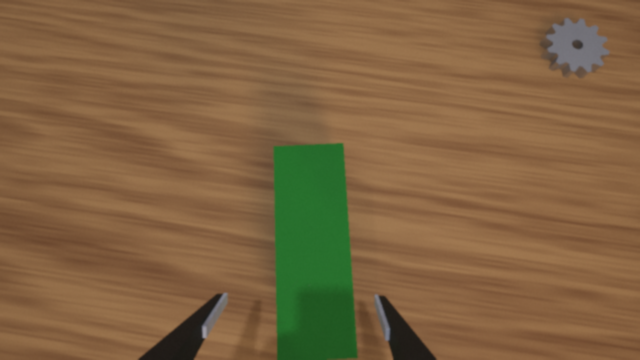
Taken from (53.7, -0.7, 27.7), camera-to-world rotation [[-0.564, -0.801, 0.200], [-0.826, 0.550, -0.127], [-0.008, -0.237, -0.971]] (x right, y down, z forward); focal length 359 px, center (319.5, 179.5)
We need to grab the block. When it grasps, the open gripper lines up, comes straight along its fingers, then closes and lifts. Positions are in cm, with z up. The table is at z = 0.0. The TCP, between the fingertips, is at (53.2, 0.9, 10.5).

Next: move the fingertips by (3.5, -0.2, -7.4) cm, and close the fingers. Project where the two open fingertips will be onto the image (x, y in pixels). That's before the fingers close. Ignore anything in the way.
(232, 242) and (331, 243)

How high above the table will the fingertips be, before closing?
3.1 cm

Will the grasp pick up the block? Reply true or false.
false
